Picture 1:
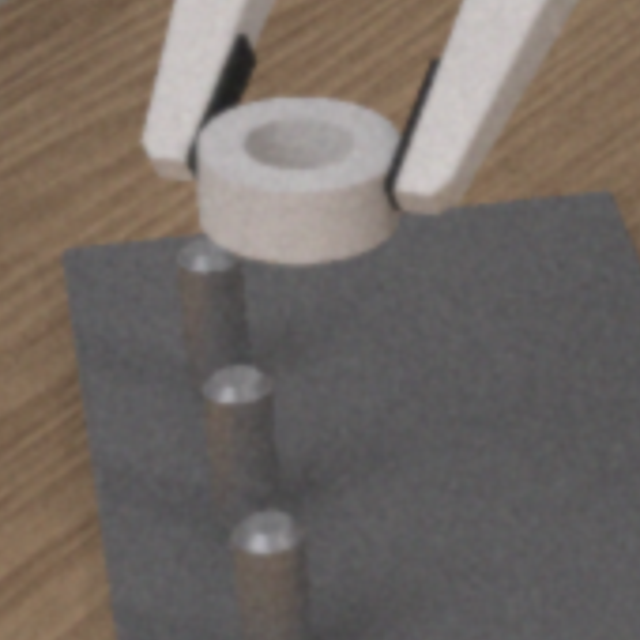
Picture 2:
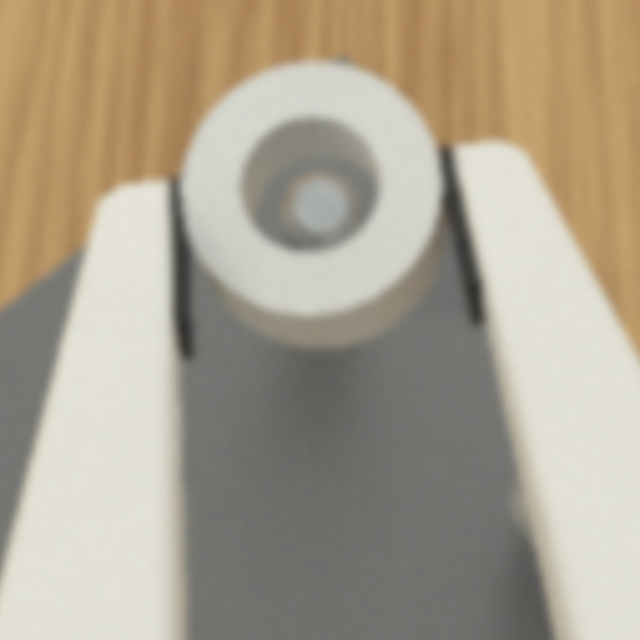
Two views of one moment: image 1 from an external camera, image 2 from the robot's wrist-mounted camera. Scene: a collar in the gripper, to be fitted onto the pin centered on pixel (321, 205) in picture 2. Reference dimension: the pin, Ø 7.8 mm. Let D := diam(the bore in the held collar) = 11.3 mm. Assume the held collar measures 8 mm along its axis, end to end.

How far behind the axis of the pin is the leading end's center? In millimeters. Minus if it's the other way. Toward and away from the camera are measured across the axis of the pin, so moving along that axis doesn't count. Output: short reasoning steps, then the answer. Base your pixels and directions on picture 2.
Picture 2: leading end at (322, 221), pin at (321, 205)
Picture 1: leading end at (299, 216), pin at (267, 522)
Let g be the gap along the axis, d the offset away from picture 2's camera, and s the offset to the right in picture 2
s ≈ -0.1 mm
In picture 2 it looks -1.3 mm out along the axis: 0.35 g + 0.94 d = -1.3
In picture 1 it looks 30.6 mm out along the axis: 0.87 g - 0.43 d + 0.23 s = 30.6
Solving: g = 29.2 mm, d = -12.2 mm
So: -12.2
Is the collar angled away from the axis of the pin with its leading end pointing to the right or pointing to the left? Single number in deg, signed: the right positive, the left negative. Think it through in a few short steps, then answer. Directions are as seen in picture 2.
Leading end at (322, 221)
10 mm back along its center line: (306, 174)
If it were straight, that would be at (316, 176)
The difference has a component of 9.5 px to the left
At about 12.76 px/mm, that's 9.5 / 12.76 = 0.7 mm
Its rear end leans asin(0.7 / 10) = 4° that way, so its leading end points to the right
So: 4
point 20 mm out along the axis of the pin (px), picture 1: (253, 349)
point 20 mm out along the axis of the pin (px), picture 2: (311, 124)
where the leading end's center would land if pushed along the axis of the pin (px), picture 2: (335, 332)
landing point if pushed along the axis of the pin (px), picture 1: (317, 469)
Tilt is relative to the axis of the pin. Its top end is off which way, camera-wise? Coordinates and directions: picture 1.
Toward the camera.
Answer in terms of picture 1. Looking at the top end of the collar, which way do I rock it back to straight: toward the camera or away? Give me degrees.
Away from the camera, 3°
